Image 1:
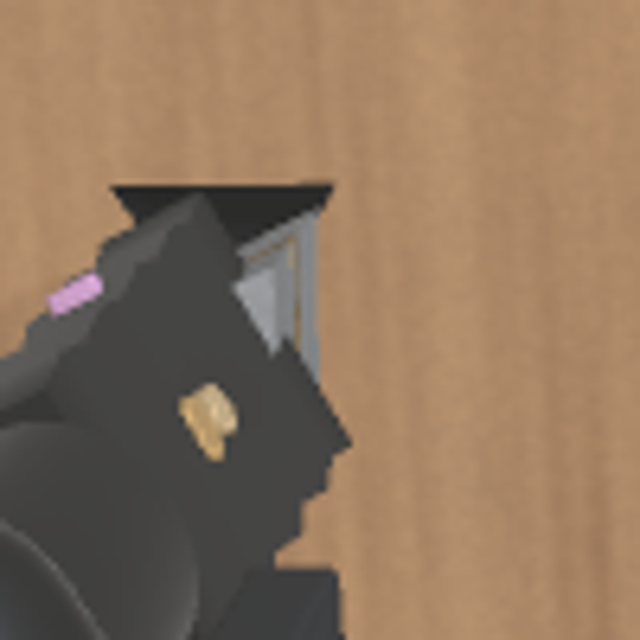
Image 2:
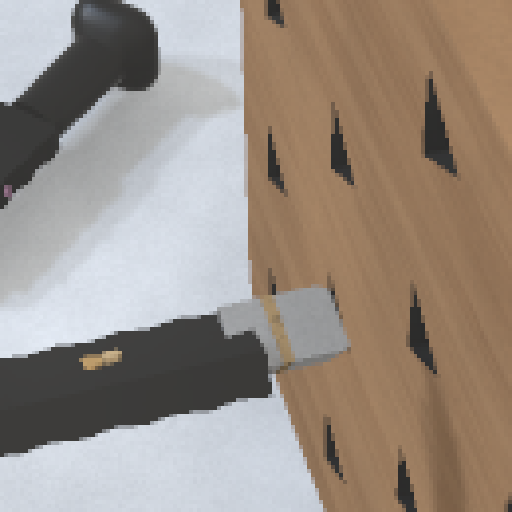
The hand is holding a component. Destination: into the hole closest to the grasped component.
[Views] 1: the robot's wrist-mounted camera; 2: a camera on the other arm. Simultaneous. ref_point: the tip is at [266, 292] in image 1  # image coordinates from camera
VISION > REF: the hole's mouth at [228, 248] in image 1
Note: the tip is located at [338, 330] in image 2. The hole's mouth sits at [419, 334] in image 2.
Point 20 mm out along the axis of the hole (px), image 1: [145, 352]
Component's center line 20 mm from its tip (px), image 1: [183, 405]
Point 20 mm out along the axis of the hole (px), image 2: [250, 373]
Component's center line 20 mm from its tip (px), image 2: [164, 369]
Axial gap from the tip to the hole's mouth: 0.0097 m
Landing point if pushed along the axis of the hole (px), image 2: [421, 311]
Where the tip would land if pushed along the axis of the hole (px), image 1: [301, 245]
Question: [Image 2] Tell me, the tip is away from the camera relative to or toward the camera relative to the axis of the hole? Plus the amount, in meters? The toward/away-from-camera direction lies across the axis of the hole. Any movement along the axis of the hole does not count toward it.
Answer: 0.0029 m toward
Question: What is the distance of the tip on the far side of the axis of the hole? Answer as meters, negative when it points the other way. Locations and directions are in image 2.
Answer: -0.0029
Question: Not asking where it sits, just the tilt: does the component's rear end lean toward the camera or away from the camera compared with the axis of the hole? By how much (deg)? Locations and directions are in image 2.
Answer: 0°
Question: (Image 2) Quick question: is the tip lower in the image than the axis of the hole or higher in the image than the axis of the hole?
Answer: Higher
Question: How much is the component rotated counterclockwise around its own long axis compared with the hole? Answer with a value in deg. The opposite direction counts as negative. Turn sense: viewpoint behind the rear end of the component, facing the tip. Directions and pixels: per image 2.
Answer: 27
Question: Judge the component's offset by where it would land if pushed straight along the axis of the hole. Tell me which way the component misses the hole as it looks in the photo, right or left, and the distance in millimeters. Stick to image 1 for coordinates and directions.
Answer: Right, 3.8 millimeters
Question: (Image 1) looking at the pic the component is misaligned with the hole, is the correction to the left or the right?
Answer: to the left
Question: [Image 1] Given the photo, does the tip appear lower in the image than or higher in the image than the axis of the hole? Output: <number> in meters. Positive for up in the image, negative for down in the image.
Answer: 0.0002
